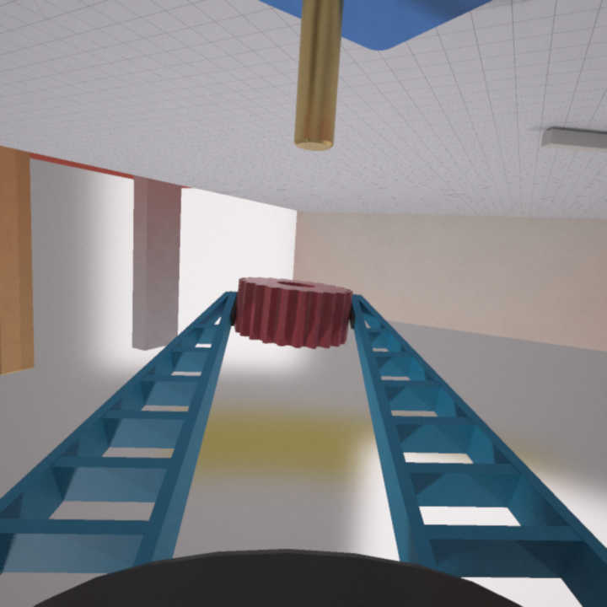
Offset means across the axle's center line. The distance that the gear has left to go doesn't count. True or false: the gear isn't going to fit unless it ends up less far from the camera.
True
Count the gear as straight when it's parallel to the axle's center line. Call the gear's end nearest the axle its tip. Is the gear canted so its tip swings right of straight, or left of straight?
Right
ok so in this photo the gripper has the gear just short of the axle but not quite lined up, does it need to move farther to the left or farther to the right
farther to the right
